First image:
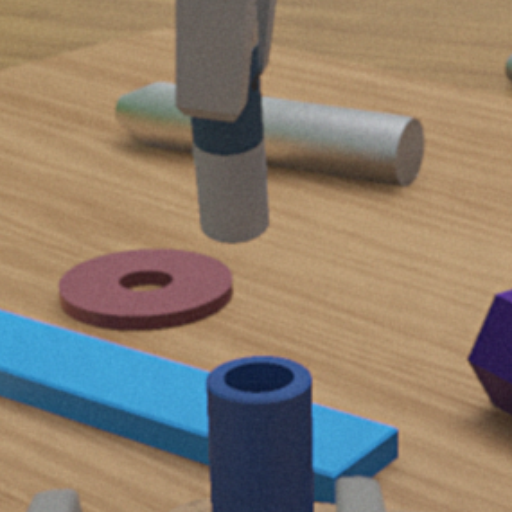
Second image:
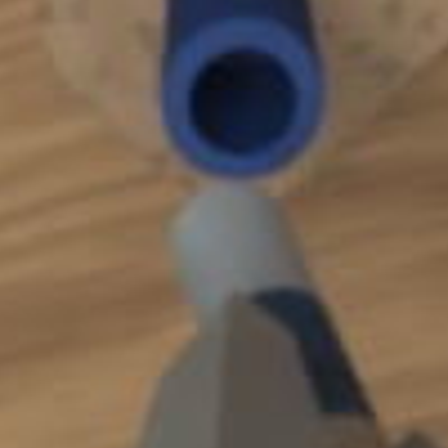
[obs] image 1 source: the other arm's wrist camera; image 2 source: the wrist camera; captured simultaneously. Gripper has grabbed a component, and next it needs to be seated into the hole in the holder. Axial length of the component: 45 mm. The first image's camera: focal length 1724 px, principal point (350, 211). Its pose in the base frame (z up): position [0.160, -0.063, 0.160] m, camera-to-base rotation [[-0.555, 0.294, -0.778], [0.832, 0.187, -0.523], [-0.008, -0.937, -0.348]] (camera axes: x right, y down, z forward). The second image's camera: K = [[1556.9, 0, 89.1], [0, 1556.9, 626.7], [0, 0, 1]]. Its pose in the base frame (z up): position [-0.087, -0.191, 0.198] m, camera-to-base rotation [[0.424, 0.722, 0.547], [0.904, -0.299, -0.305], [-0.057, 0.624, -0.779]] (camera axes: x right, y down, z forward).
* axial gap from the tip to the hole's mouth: 25 mm
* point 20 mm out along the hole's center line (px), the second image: (246, 182)
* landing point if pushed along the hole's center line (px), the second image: (223, 125)

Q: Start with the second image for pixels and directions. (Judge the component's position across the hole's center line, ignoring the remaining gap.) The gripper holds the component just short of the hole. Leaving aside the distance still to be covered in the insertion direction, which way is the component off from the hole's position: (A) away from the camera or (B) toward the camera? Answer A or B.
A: A

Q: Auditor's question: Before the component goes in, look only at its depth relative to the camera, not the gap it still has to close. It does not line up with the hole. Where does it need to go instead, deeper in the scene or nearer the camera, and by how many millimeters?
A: Nearer the camera, 2 mm
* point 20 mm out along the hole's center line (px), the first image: (255, 257)
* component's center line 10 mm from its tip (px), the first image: (230, 170)
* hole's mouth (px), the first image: (258, 377)
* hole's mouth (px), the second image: (242, 102)

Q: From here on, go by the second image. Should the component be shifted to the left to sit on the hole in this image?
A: No

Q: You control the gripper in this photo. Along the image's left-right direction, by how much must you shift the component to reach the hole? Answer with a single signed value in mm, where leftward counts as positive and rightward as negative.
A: -2 mm
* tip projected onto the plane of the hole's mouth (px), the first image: (240, 376)

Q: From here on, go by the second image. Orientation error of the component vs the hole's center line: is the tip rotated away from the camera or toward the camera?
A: toward

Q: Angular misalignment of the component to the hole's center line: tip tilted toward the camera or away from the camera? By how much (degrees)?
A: 10° toward
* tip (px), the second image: (226, 231)
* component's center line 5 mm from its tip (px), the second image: (239, 263)
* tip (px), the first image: (235, 224)
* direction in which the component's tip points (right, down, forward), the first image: [0.02, 0.81, 0.59]
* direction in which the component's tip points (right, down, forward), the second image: [-0.17, -0.73, 0.67]

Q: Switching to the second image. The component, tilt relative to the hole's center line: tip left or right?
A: left

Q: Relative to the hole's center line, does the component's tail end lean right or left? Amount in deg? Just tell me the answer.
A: 12° right
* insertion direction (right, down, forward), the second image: [0.06, -0.62, 0.78]

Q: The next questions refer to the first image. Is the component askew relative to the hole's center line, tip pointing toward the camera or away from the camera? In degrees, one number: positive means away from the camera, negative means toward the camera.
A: 15

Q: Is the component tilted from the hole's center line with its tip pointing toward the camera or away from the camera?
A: away

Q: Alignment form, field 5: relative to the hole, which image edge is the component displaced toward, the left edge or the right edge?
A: Left edge
